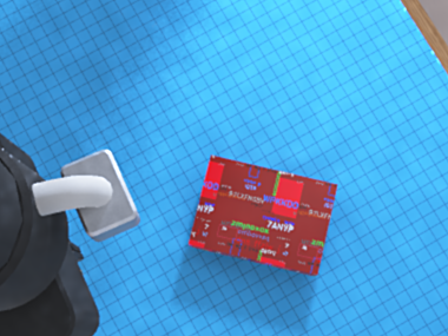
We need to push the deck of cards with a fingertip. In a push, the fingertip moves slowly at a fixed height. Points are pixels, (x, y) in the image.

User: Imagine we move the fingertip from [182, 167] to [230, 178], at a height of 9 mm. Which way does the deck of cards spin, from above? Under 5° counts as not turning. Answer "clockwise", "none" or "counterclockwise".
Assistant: clockwise
